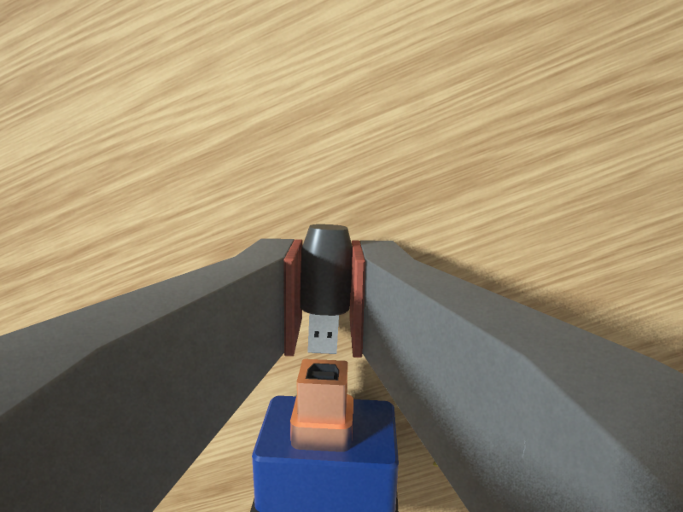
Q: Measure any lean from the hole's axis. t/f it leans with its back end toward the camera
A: false
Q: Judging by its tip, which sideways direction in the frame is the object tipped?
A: Left
